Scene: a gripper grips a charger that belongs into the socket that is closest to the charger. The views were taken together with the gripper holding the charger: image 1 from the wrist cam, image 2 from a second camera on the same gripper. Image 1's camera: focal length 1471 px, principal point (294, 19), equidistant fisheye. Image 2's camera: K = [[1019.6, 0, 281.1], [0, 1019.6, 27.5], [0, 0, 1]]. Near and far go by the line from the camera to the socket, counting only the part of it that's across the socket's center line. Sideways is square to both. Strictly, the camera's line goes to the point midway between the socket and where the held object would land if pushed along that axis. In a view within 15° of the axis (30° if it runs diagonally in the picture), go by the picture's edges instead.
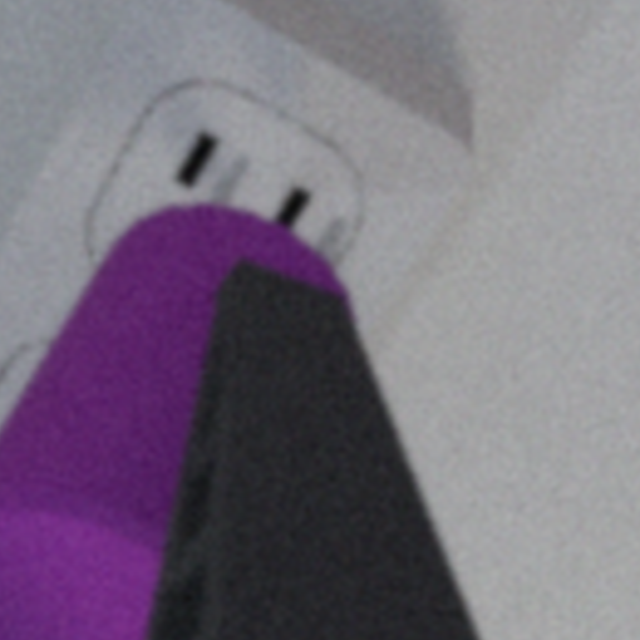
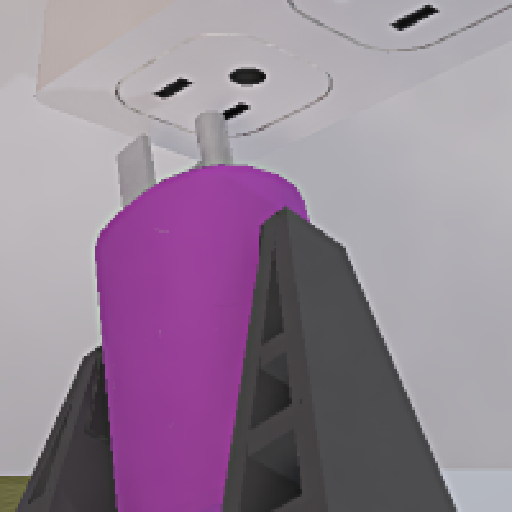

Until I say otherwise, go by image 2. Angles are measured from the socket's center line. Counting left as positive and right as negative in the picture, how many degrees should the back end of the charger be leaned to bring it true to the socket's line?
10°
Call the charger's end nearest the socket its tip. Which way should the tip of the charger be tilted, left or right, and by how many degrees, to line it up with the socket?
Right, 10 degrees
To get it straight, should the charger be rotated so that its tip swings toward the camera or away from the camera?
Toward the camera
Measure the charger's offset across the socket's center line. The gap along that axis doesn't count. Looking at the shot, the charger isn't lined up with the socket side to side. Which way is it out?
Left
